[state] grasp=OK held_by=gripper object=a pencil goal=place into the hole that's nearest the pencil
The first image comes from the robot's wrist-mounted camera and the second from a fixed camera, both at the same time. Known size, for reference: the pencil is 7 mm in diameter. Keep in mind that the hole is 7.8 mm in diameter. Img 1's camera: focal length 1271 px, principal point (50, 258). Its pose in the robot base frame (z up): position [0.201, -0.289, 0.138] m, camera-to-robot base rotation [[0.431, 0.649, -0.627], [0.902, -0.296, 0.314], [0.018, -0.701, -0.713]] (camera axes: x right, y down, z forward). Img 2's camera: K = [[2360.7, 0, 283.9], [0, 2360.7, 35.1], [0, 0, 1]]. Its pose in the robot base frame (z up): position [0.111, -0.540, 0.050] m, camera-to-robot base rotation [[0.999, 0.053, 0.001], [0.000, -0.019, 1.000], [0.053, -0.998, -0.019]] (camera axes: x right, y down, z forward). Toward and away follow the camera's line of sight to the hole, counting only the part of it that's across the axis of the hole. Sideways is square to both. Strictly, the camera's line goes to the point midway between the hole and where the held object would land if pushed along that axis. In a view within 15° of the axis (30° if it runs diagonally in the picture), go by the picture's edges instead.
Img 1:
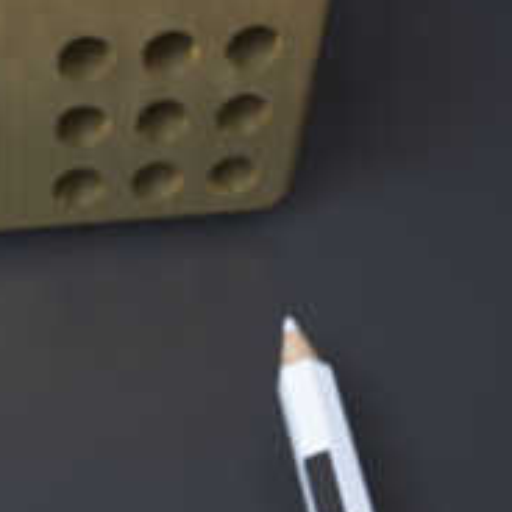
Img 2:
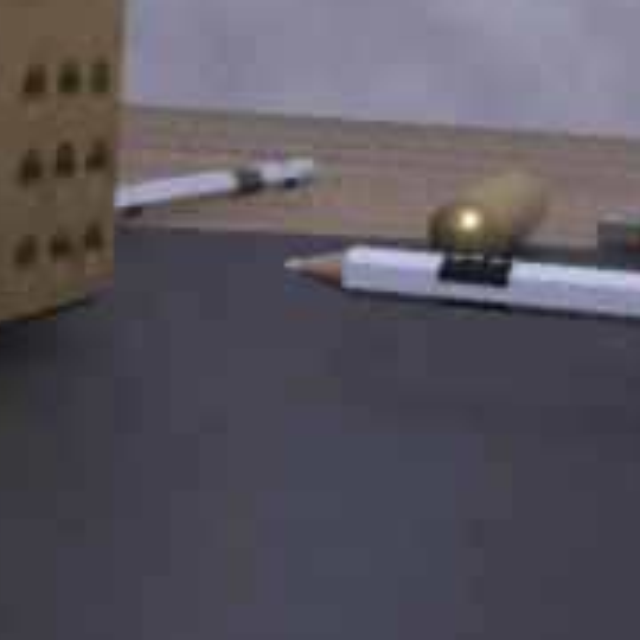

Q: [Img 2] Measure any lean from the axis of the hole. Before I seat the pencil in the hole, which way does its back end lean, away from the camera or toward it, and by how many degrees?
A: Toward the camera, by 4 degrees.

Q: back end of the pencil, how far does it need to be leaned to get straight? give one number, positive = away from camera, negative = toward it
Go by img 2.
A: +4°
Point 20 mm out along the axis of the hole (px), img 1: (266, 271)
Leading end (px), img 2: (285, 265)
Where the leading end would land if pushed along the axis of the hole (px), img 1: (237, 176)
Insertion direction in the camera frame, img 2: [-0.95, -0.06, 0.31]
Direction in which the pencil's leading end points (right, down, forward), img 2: [-0.93, -0.05, 0.37]
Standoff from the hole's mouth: 29.0 mm
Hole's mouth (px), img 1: (232, 175)
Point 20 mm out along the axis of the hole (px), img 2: (223, 258)
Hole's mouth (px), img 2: (92, 246)
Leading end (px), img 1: (288, 320)
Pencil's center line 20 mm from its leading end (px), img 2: (420, 278)
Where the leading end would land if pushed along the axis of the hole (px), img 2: (94, 247)
